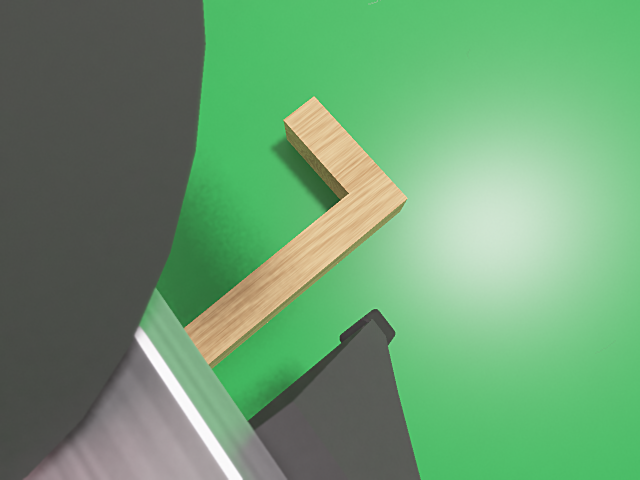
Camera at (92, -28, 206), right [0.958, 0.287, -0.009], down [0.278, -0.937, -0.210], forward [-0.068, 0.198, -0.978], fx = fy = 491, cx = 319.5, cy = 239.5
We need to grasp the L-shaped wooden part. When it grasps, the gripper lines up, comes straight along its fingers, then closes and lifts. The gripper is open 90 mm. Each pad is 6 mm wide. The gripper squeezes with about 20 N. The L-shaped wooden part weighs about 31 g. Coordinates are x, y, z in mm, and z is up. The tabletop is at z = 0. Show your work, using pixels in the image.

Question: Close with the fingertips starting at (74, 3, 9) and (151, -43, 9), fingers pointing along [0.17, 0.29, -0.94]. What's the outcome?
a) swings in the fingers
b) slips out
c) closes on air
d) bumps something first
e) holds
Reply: Open fingertips: (303, 258) and (463, 430)
Their height above the table: 9 mm
Way in: a finger hits the L-shaped wooden part at (274, 254).
Answer: d
